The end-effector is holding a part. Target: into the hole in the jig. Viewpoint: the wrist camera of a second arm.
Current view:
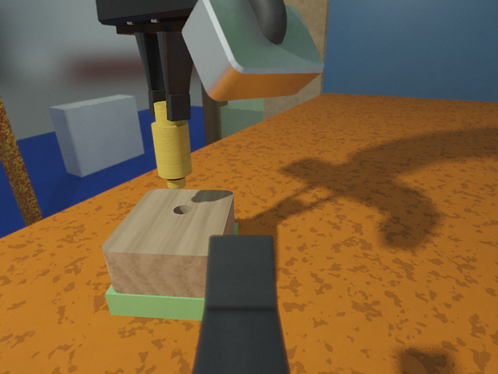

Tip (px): [176, 185]
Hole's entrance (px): [182, 209]
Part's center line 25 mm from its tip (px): [173, 156]
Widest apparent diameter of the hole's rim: 19 px
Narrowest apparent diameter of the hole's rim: 9 px
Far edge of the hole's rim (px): [182, 205]
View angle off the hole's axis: 61°
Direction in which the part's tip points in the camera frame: [0.02, 0.91, 0.42]
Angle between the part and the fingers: 3°
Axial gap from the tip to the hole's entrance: 19.0 mm
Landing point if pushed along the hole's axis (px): [179, 206]
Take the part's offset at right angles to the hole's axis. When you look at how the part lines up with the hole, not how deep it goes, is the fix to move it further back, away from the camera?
No
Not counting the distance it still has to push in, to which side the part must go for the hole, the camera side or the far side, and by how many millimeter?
To the camera side, 6.1 mm.
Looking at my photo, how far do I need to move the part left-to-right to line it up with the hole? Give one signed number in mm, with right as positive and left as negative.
+2.1 mm
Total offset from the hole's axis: 6.4 mm
